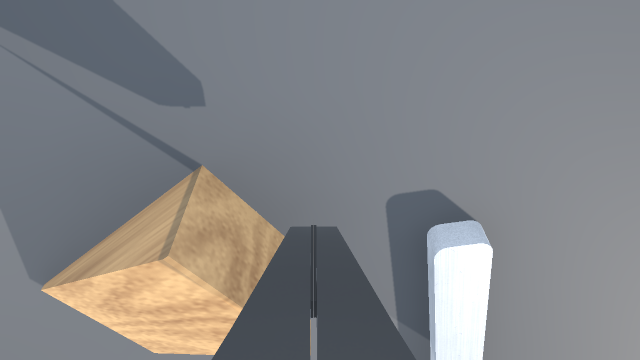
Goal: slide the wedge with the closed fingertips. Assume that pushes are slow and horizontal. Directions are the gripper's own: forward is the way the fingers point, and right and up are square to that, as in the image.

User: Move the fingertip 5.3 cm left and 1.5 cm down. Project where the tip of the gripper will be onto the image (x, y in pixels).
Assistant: [142, 269]

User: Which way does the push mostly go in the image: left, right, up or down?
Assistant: left

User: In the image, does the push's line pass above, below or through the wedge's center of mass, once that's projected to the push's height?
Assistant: Above it

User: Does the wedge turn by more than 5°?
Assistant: Yes.
